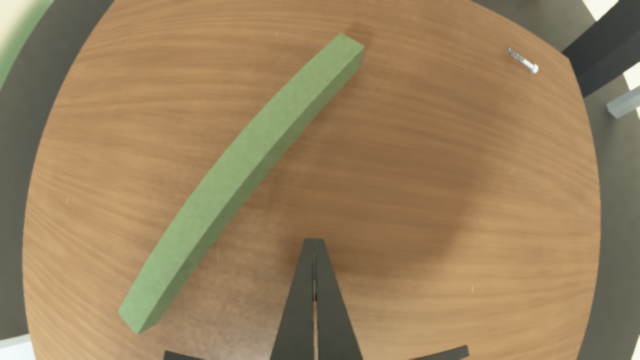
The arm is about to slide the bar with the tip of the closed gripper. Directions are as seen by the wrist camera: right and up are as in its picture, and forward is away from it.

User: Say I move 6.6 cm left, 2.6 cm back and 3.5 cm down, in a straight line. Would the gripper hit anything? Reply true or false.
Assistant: false
